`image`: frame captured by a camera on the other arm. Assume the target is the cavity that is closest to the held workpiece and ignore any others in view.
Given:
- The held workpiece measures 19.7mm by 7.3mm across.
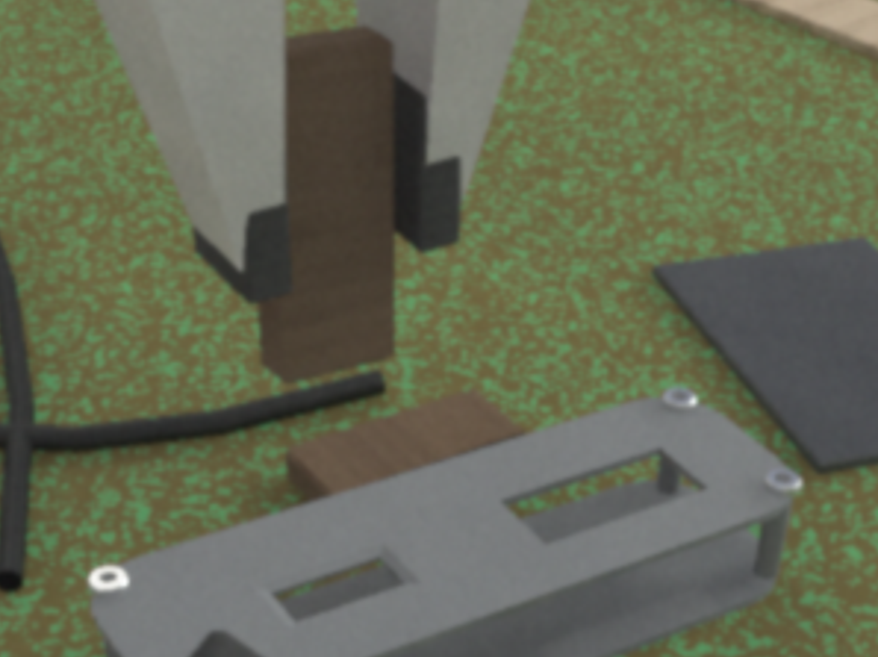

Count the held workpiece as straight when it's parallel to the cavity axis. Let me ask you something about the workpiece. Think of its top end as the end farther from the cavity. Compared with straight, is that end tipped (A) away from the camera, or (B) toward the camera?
A
